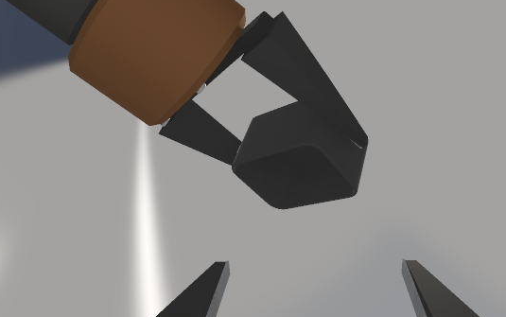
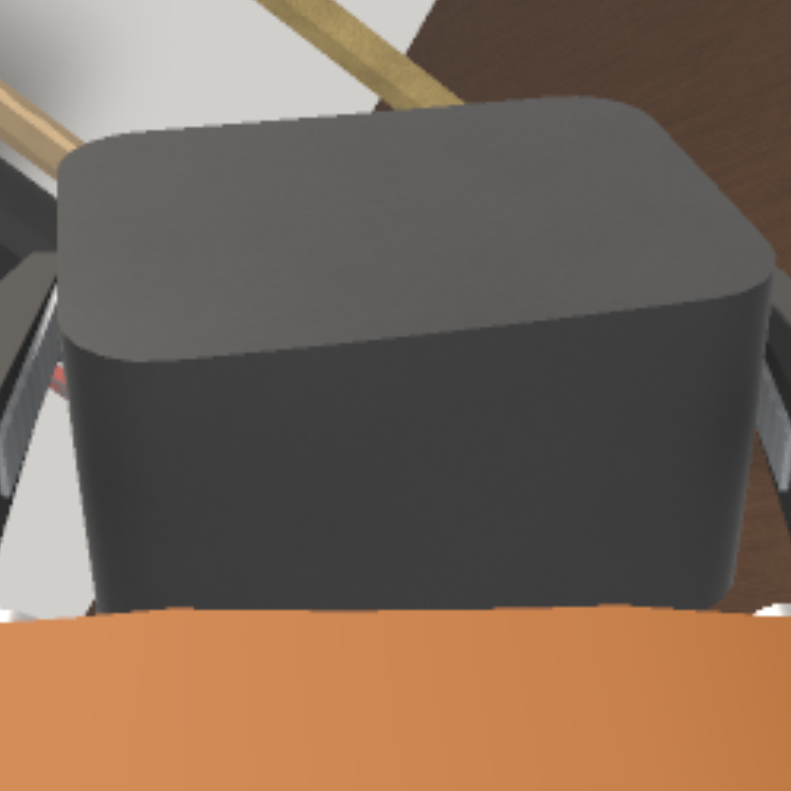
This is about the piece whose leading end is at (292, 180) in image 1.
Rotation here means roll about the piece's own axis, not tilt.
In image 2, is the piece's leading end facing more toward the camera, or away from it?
Away
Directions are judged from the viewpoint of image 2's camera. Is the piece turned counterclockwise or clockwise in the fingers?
Counterclockwise
